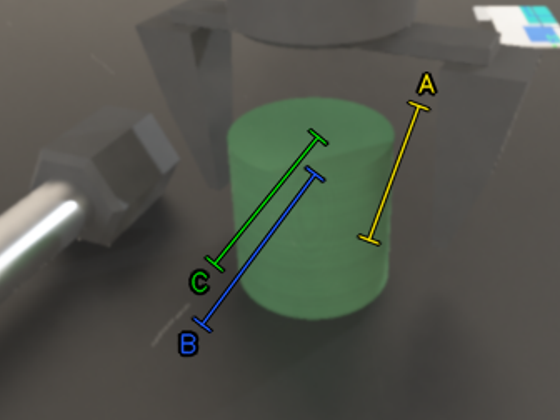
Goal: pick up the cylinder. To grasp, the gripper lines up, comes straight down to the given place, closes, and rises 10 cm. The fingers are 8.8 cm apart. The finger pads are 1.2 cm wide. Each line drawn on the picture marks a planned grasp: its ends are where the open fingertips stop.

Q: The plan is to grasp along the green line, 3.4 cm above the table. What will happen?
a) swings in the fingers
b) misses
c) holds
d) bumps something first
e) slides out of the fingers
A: c
